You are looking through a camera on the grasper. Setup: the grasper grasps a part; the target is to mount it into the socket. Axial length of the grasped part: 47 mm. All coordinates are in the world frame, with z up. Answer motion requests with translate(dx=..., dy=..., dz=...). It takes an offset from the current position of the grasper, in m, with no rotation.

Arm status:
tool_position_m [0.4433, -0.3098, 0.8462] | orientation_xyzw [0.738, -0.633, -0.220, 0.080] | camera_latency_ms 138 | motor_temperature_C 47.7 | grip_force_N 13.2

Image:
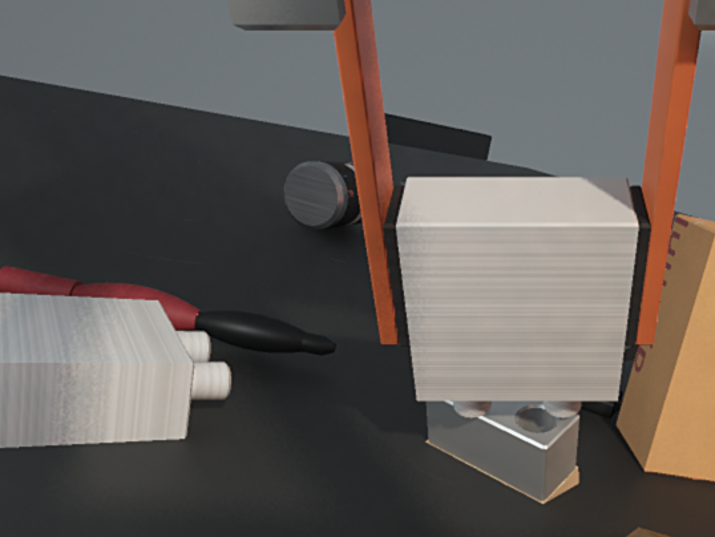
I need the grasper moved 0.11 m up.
translate(dx=0.0000, dy=0.0000, dz=0.1100)

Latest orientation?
[0.738, -0.633, -0.220, 0.080]
